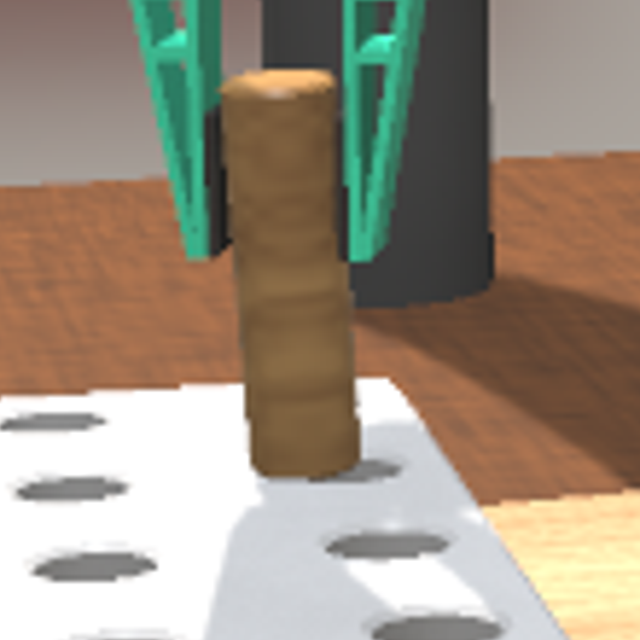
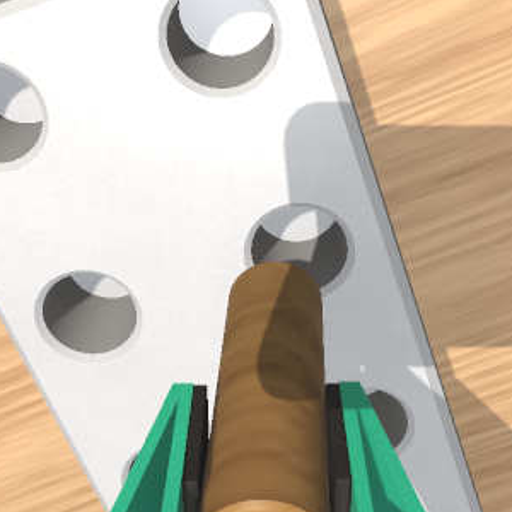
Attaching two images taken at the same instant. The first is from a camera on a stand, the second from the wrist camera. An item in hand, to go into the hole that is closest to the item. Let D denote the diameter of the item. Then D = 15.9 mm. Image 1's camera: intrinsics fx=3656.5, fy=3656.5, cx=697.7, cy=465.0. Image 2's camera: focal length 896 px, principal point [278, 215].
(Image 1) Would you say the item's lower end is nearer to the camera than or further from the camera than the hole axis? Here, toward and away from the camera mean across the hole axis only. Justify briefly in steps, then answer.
Image 1: tip at [306, 465], hole at [345, 465]
Image 2: tip at [275, 299], hole at [299, 253]
Let g be the gap along the axis, d the offset away from image 1's camera, and s the offset to the right in image 1
s ≈ -5.5 mm
In image 1 it looks 0.2 mm out along the axis: 0.97 g + 0.26 d = 0.2
In image 2 it looks 7.6 mm out along the axis: 0.46 g - 0.88 d - 0.11 s = 7.6
Solving: g = 2.0 mm, d = -6.9 mm
Answer: Nearer
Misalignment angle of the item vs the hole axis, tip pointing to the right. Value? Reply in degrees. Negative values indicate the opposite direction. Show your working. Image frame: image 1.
Tip at [306, 465]
50 mm back along its center line: [279, 117]
If it were straight, that would be at [293, 114]
The difference has a component of 13.4 px to the left
At about 7.33 px/mm, that's 13.4 / 7.33 = 1.8 mm
Its back end leans asin(1.8 / 50) = 2° that way, so its tip points to the right
Answer: 2
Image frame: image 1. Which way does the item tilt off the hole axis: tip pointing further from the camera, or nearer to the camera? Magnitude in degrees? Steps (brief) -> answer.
If it were straight, the item would be seen about 75° from end-on
It's seen about 73° from end-on
Its back end leans 75 - 73 = 2° nearer to the camera, so its tip points further from the camera
Answer: 2° further
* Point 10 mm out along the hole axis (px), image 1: [343, 398]
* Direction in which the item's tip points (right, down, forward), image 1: [0.04, 0.96, 0.29]
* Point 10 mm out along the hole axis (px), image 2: [301, 282]
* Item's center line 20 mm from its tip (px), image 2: [272, 371]
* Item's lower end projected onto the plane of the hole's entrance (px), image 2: [275, 293]
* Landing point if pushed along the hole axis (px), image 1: [306, 479]
